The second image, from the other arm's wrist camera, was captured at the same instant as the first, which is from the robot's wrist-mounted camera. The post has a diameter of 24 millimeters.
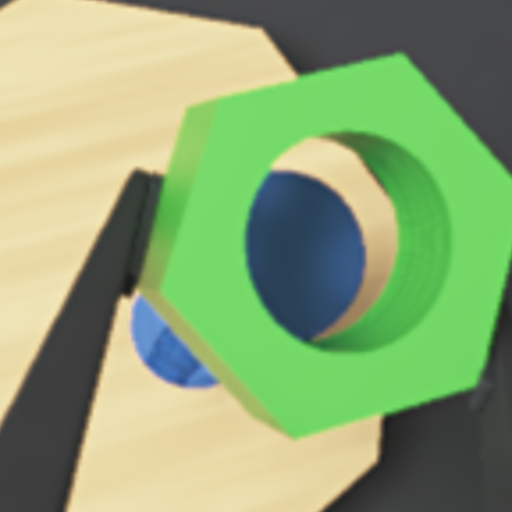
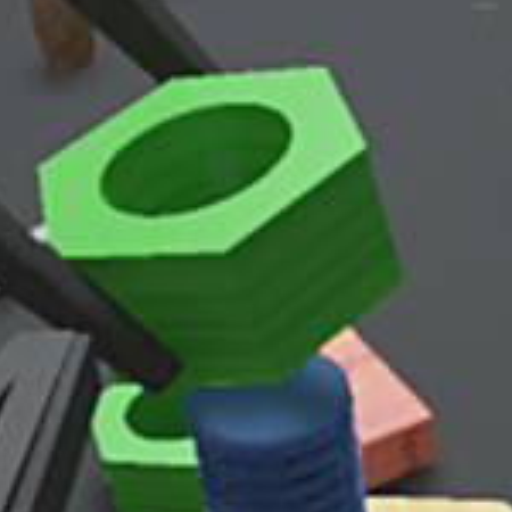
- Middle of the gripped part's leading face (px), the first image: (302, 238)
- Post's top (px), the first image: (284, 253)
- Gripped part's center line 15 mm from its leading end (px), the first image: (337, 240)
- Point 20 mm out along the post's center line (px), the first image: (315, 229)
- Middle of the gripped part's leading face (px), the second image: (247, 286)
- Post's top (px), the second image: (268, 390)
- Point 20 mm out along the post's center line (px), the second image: (247, 269)
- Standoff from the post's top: 16.7 mm
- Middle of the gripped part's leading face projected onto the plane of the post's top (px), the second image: (264, 386)
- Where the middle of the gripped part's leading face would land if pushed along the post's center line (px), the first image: (277, 257)
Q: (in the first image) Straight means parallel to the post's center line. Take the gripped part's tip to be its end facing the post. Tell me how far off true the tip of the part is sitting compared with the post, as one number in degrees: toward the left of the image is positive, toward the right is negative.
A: 4°
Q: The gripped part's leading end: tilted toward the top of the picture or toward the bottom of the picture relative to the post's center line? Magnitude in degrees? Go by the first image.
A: 10 degrees up
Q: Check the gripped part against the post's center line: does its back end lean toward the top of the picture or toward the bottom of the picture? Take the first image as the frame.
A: Down
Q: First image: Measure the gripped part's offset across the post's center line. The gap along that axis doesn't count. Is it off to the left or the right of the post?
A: left
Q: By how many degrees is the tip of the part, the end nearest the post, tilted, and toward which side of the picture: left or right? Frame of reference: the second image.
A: 10° to the right
